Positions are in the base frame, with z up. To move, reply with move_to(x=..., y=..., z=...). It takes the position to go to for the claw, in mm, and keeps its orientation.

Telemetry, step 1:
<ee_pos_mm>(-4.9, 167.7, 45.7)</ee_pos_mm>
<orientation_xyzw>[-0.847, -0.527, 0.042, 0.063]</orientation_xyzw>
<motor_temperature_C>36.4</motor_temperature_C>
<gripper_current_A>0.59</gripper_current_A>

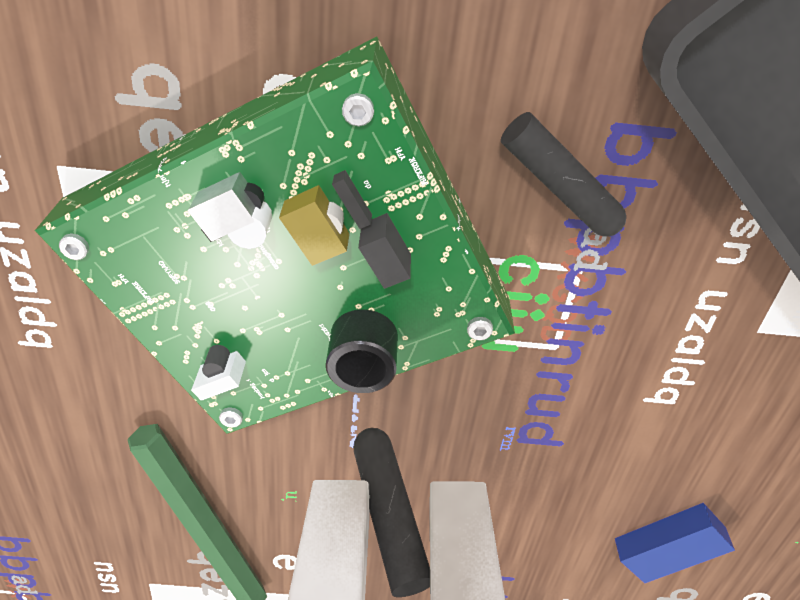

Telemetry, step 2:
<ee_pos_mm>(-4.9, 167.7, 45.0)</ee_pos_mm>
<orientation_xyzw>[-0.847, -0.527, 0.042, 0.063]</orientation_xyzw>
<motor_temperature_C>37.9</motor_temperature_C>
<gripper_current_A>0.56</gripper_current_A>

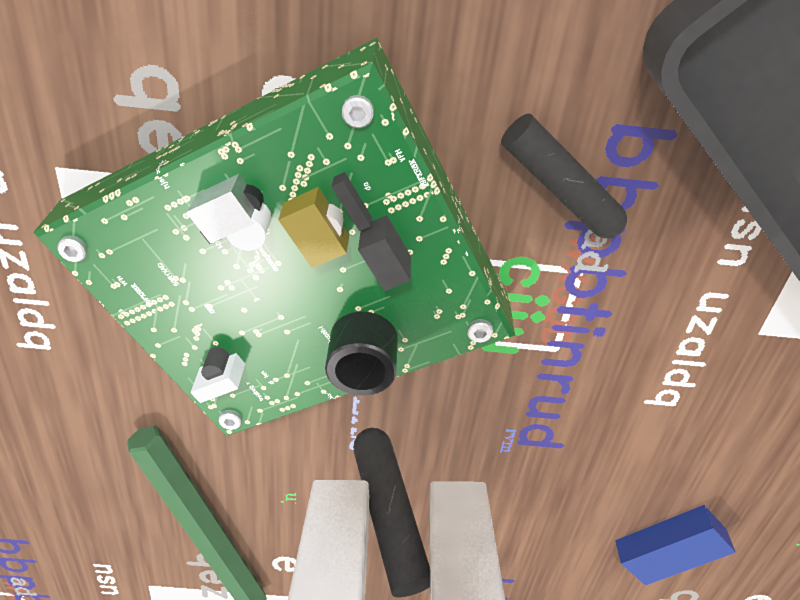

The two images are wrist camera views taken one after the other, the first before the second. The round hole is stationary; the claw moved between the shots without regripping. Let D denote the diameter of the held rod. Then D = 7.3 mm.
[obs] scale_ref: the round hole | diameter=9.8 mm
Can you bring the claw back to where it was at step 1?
move_to(x=-4.9, y=167.7, z=45.7)
